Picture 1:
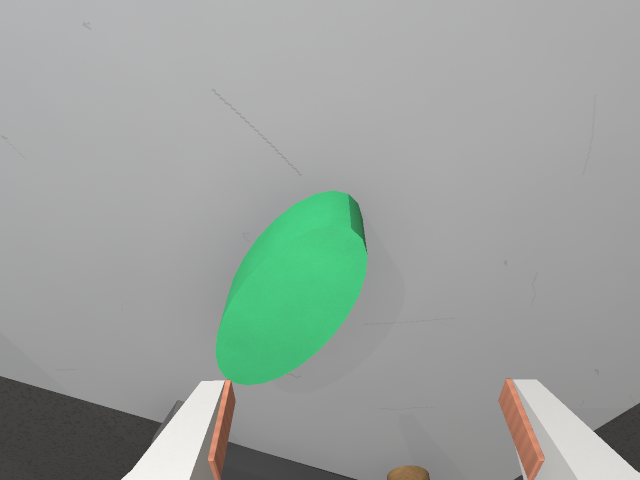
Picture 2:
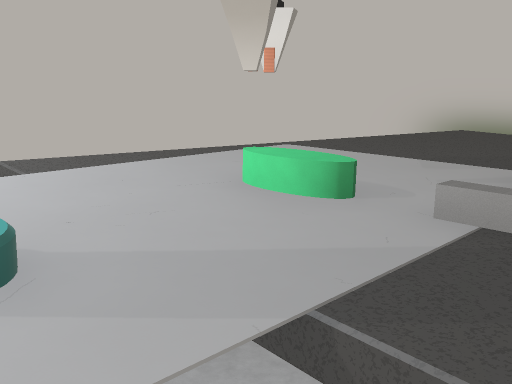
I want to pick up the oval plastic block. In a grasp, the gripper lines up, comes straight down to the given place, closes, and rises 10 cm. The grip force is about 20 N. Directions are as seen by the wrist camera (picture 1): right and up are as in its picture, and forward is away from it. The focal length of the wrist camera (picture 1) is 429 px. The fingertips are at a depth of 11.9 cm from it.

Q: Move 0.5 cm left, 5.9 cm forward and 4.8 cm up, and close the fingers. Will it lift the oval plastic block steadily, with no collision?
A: No

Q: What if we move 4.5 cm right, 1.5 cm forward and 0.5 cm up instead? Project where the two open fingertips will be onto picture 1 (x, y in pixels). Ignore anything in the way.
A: [387, 358] and [627, 357]

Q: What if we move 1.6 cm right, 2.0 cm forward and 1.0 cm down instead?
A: [294, 398] and [524, 397]
